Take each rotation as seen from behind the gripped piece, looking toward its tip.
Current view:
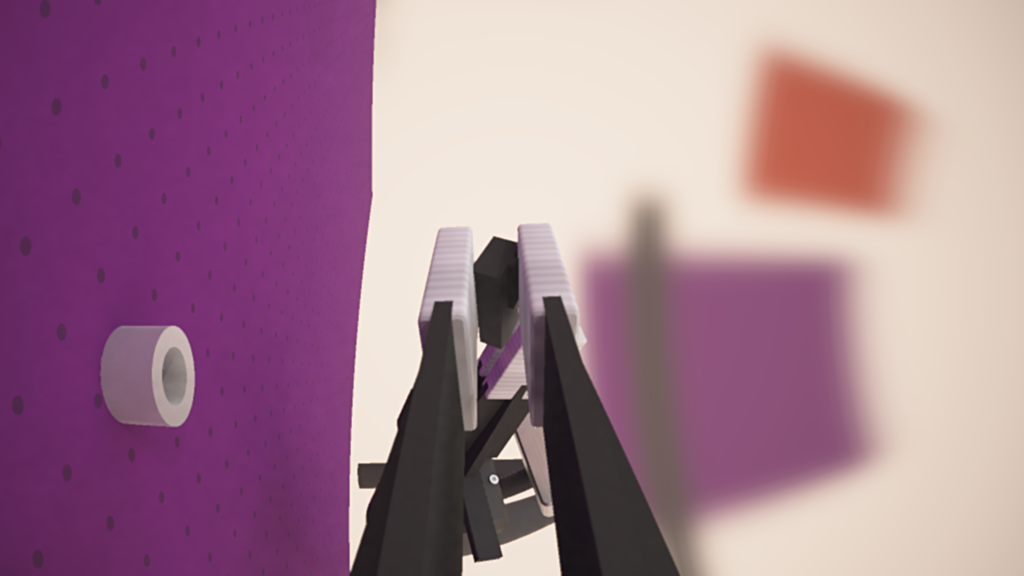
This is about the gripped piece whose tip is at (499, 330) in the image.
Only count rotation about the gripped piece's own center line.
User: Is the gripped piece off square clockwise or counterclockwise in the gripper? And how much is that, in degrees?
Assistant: Clockwise, 26°
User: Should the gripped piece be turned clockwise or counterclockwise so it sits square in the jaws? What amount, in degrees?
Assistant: Counterclockwise, 26°
